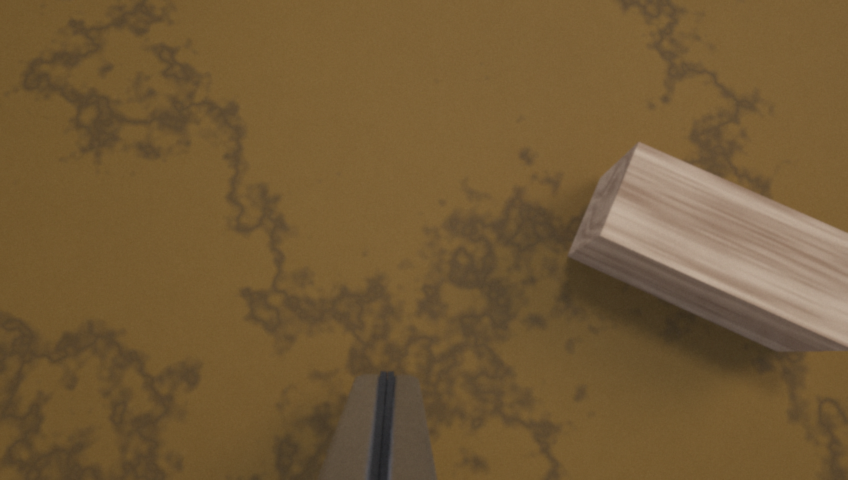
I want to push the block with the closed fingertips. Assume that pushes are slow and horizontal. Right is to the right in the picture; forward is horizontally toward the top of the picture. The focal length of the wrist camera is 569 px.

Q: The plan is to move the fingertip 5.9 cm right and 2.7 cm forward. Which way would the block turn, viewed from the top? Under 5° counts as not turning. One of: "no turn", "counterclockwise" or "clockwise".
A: clockwise

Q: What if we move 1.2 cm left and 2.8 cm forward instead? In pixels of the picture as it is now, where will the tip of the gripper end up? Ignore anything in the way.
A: (332, 252)

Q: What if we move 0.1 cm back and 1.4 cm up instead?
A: (384, 397)

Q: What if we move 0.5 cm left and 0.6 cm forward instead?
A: (363, 360)
